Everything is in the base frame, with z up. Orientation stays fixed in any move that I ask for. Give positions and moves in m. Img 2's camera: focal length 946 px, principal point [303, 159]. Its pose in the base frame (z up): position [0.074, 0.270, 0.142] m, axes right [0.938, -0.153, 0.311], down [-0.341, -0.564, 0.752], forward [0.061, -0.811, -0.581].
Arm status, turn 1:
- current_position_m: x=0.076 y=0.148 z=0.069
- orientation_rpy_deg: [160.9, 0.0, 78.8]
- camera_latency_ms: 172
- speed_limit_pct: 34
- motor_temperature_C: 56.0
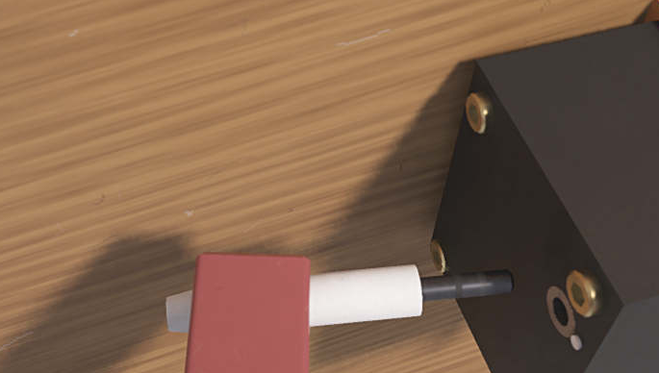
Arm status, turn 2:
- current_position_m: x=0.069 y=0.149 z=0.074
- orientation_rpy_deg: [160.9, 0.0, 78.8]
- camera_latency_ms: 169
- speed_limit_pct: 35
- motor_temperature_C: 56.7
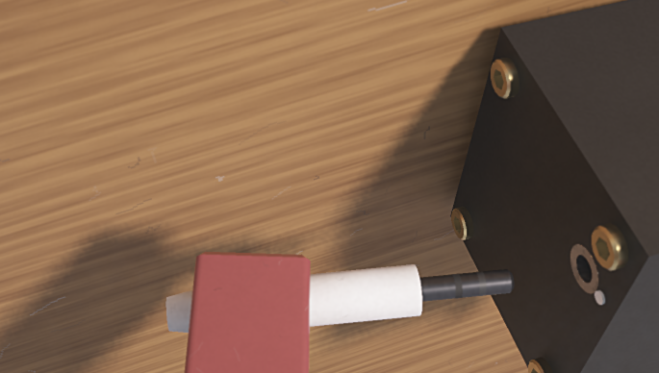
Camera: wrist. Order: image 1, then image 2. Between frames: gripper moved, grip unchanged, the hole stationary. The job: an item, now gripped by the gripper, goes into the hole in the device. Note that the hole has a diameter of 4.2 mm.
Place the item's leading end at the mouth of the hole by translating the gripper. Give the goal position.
x=0.079 y=0.149 z=0.076
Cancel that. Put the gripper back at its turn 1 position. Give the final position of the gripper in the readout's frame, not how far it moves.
x=0.076 y=0.148 z=0.069
